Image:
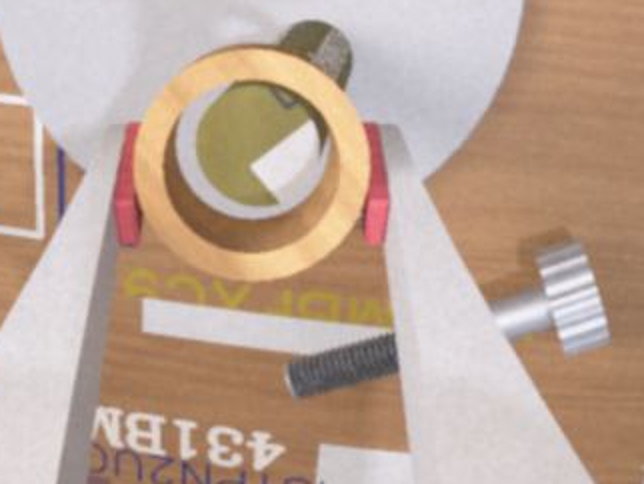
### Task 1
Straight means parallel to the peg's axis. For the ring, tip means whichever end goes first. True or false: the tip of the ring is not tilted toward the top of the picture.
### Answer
True
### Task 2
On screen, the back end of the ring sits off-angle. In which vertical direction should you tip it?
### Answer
Down
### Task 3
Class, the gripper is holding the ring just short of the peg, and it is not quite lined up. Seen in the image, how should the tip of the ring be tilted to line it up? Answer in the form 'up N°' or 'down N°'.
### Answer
up 7°
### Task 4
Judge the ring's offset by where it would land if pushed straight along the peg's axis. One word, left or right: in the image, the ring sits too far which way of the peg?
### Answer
right
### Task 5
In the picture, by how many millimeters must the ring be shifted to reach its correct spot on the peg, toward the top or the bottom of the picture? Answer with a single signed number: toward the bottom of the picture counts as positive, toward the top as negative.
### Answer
+2.7 mm
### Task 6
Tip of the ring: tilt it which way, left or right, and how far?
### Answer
10° to the right
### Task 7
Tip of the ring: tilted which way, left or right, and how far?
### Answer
10° to the left
